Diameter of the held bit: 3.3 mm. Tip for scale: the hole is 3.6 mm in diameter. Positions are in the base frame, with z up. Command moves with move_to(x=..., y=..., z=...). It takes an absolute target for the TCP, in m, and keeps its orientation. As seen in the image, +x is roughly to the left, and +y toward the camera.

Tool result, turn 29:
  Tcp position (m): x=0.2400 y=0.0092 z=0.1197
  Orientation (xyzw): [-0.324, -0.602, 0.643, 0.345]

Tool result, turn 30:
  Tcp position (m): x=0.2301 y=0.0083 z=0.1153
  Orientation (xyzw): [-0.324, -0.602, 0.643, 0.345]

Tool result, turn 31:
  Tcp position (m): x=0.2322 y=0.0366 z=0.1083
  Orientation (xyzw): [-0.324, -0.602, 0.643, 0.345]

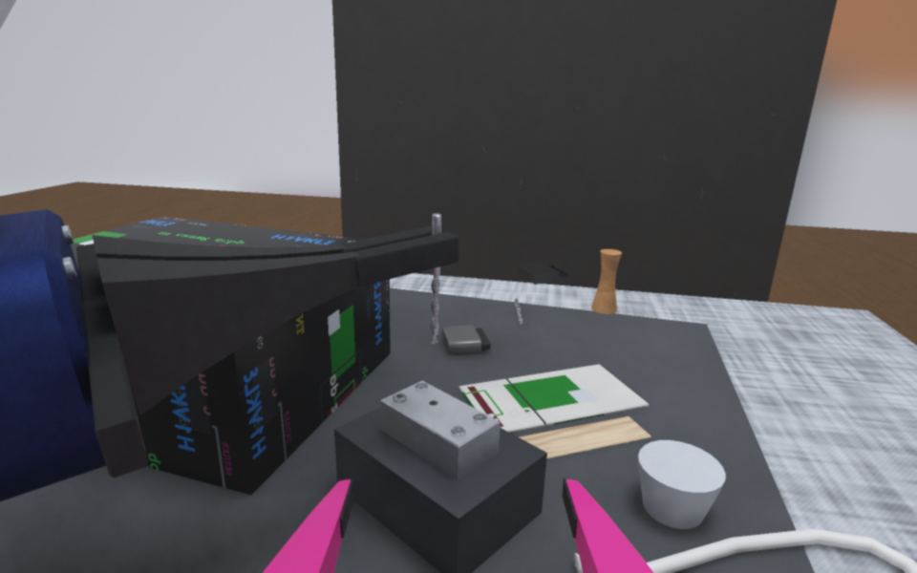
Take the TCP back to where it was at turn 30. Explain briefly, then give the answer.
Now at x=0.2322 y=0.0366 z=0.1083
Move by x=-0.0021 y=-0.0283 z=0.0070
x: 0.2322 - 0.0021 = 0.2301
y: 0.0366 - 0.0283 = 0.0083
z: 0.1083 + 0.0070 = 0.1153
Answer: move_to(x=0.2301, y=0.0083, z=0.1153)
